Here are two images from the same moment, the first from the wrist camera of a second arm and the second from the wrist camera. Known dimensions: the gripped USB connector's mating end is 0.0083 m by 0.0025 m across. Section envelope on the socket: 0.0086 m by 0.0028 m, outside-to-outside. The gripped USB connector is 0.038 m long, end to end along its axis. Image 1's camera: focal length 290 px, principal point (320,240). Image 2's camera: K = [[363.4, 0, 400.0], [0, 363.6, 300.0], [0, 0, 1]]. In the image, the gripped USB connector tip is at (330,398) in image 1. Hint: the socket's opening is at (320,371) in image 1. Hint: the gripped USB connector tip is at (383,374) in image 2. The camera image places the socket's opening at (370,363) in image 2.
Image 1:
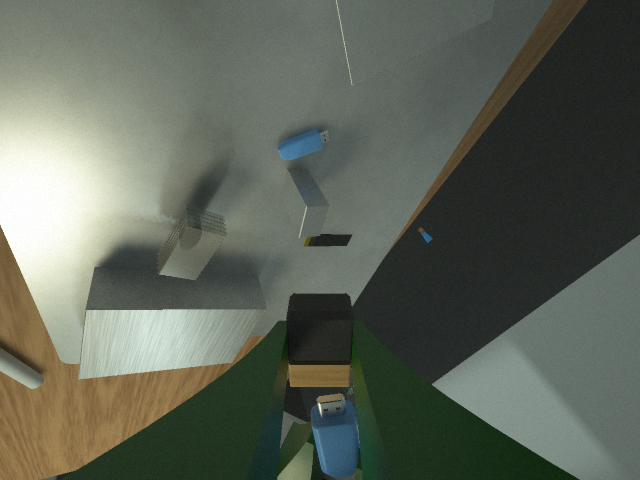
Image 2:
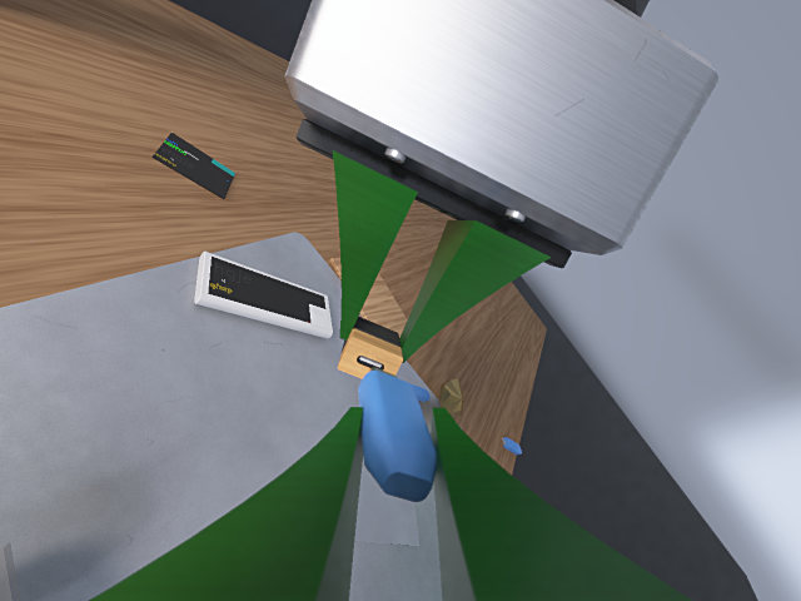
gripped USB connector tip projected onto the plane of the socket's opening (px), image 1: (330,376)

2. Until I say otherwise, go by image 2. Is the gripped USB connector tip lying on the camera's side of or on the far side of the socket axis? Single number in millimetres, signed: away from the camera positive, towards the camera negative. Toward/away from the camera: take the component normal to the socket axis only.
-0.5
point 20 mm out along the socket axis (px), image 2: (368,397)
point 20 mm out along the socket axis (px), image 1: (320,417)

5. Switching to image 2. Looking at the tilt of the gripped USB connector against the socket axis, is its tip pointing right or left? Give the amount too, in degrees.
left, 5°

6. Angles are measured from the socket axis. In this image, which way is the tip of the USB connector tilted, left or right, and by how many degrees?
Left, 5 degrees
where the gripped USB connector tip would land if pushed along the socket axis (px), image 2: (382,361)
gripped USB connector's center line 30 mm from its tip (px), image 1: (340,456)

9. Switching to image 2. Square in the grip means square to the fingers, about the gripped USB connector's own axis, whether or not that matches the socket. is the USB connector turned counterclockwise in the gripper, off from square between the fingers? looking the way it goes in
no
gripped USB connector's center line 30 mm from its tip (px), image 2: (400,455)
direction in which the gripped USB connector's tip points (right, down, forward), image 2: [-0.15, -0.32, 0.93]

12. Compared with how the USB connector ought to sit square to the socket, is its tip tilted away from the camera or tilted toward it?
Toward it

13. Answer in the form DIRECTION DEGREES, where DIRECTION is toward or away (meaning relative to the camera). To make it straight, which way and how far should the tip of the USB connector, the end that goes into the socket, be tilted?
away 5
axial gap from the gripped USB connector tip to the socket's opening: 8.7 mm
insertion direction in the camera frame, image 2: [-0.06, -0.23, 0.97]

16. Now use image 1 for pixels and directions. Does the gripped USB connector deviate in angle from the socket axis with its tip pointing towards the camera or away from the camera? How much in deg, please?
towards, 3°
